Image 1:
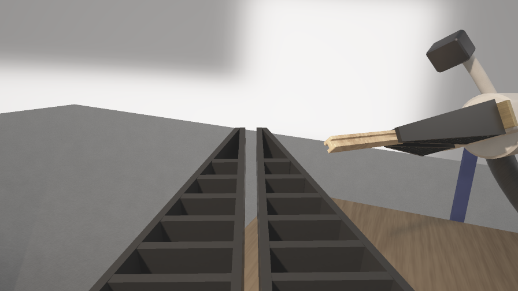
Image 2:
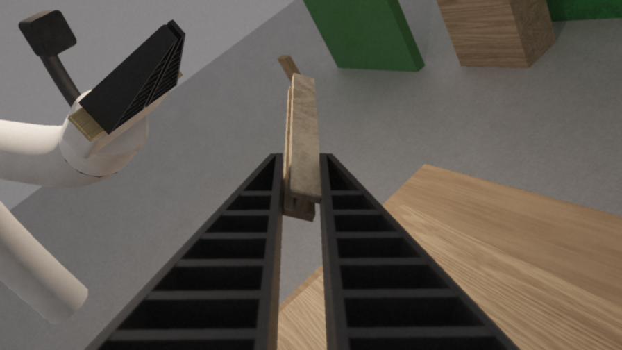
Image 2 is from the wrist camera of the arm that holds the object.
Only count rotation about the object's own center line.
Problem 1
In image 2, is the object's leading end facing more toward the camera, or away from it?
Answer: Away
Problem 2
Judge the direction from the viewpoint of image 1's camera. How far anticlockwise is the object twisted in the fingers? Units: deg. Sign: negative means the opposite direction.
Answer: 17
